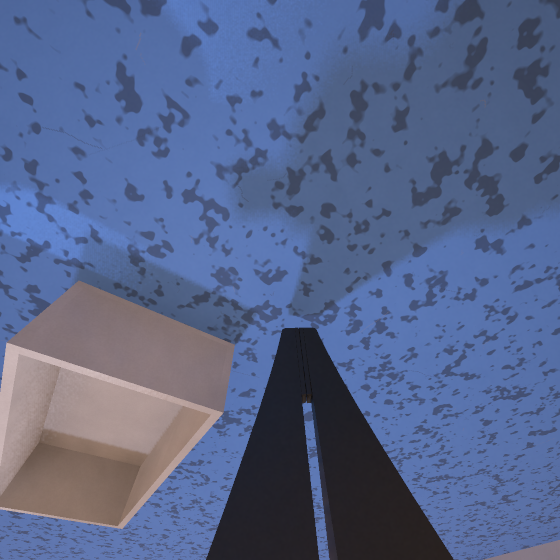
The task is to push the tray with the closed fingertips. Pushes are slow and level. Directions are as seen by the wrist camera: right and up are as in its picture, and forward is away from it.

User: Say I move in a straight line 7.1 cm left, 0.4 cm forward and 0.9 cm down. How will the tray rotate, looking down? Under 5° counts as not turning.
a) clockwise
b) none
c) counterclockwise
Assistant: c

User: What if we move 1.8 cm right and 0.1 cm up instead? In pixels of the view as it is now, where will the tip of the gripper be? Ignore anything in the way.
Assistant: (334, 329)
